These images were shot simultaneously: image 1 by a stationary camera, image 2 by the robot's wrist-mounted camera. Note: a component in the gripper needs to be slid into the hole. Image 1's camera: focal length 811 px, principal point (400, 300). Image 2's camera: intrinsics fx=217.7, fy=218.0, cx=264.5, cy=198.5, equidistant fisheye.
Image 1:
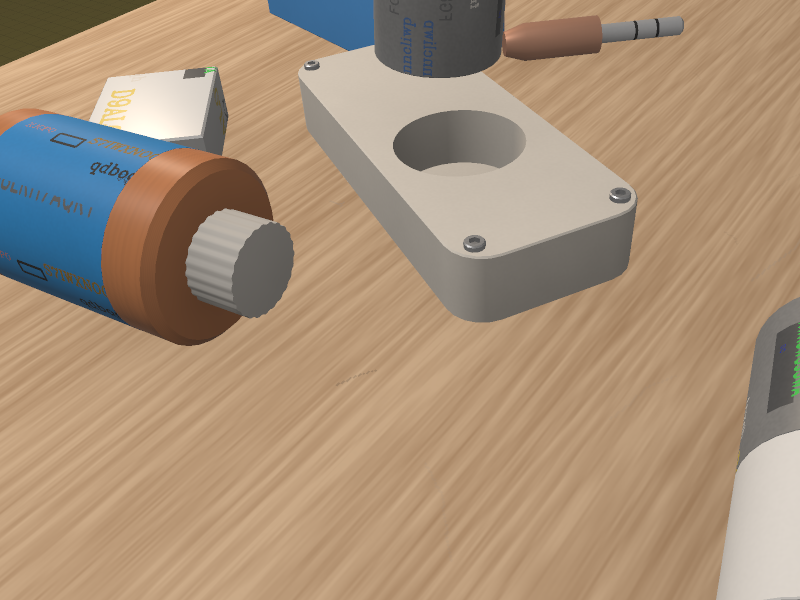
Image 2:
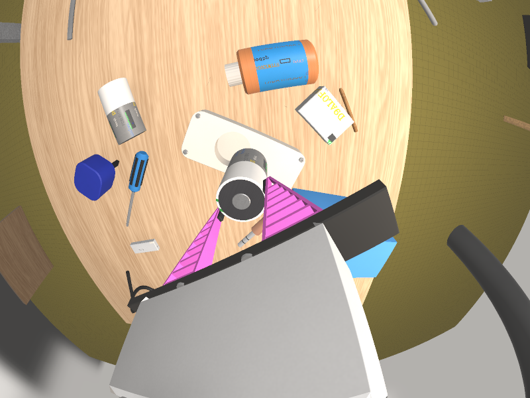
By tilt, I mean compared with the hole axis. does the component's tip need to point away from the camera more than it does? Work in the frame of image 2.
yes
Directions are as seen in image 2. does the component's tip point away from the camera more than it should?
no
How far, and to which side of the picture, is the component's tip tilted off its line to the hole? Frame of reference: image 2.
3° to the right
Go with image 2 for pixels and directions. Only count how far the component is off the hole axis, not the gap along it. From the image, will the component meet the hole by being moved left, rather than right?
Yes
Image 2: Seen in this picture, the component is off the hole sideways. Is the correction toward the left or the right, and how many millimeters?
Toward the left, 17 mm
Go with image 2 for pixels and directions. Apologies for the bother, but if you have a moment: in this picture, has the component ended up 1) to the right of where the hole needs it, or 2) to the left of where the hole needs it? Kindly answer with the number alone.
1
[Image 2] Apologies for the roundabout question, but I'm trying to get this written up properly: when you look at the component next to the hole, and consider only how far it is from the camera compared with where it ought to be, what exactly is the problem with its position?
It's too far from the camera
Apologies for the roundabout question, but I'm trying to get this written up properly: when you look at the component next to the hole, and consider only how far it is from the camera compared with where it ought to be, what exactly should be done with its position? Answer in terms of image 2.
Move it closer to the camera
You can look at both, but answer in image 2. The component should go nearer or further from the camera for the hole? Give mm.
Nearer, 7 mm.
